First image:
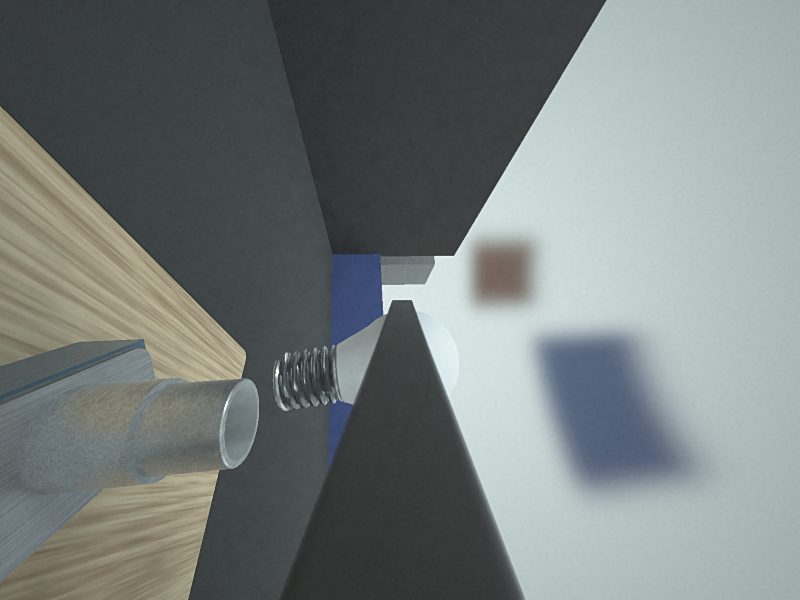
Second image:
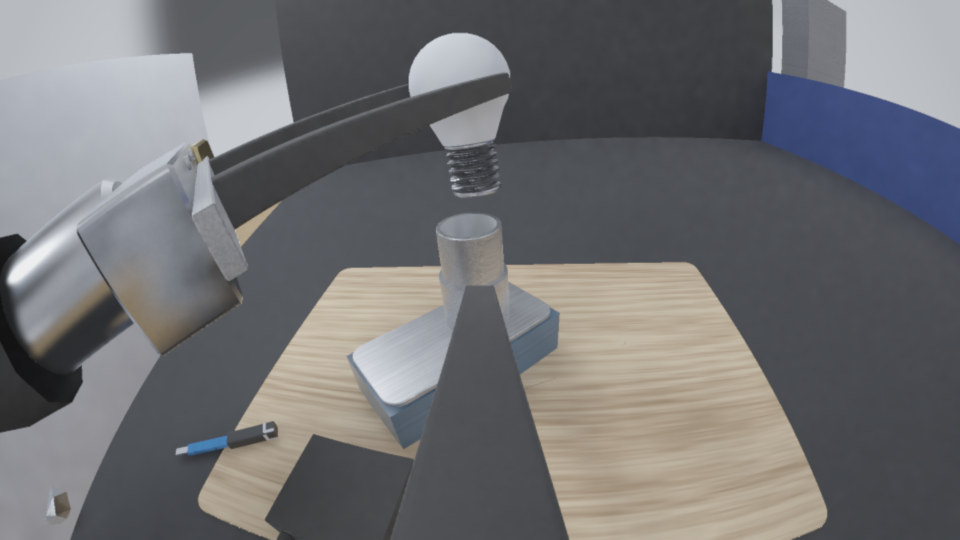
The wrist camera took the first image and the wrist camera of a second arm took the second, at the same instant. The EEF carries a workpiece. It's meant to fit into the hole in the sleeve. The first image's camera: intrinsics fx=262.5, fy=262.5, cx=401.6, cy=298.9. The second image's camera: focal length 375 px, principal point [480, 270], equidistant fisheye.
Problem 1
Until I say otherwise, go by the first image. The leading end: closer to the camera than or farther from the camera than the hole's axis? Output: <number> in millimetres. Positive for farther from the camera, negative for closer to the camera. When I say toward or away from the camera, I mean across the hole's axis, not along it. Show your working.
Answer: The first image: leading end at [283, 381], hole at [243, 420]
The second image: leading end at [477, 190], hole at [468, 224]
Let g be the gap along the axis, d the offset away from the first image's camera, and s the offset downward in the first image
s ≈ -14.2 mm
In the first image it looks 13.7 mm out along the axis: 0.92 g + 0.38 d + 0.02 s = 13.7
In the second image it looks 6.1 mm across the axis (right is positive): 1.0 d + 0.1 s = 6.1
Solving: g = 12.1 mm, d = 7.5 mm
Final answer: 7.5

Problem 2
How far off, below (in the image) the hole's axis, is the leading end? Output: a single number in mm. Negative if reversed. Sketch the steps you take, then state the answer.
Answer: Leading end at [283, 381], hole at [243, 420]
Gap along the axis ≈ 12.1 mm
Pushed straight in, it lands at [254, 383]
Its miss has a component of 36.3 px up in the image
Scale that way ≈ 2.56 px/mm
Offset = 36.3 / 2.56 = 14.2 mm
Final answer: -14.2

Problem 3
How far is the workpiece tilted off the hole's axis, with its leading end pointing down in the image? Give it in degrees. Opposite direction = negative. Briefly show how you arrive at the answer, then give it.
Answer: Leading end at [283, 381]
50 mm back along its center line: [393, 363]
If it were straight, that would be at [394, 374]
The difference has a component of 10.1 px up in the image
At about 2.19 px/mm, that's 10.1 / 2.19 = 4.6 mm
Its back end leans asin(4.6 / 50) = 5° that way, so its leading end points down in the image
Final answer: 5

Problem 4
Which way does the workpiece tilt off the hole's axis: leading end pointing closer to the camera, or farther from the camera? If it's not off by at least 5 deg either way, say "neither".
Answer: neither

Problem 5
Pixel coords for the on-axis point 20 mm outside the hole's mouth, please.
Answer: [295, 416]

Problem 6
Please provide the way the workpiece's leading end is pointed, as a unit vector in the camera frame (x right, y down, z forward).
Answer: [-0.98, 0.14, -0.11]

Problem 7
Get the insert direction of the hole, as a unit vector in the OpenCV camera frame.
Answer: [-0.99, 0.03, -0.13]

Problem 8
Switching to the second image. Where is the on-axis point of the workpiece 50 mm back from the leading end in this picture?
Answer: [461, 93]

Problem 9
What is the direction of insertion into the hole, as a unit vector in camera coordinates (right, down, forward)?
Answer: [0.08, 0.85, 0.51]

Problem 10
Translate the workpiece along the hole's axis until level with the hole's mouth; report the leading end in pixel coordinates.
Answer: [478, 212]
